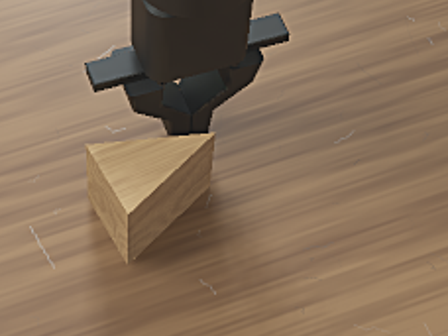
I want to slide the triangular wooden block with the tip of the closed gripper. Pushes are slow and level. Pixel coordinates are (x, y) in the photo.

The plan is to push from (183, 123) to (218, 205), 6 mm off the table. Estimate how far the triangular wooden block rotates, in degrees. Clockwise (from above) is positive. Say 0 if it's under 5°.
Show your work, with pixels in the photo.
In the photo, it goes mostly down.
The center of mass is at (142, 190). Projected to the push's height, it's at (142, 209).
The push's line passes right of the center of mass.
Pushing down, right of the center of mass, turns it clockwise.
Answer: 56
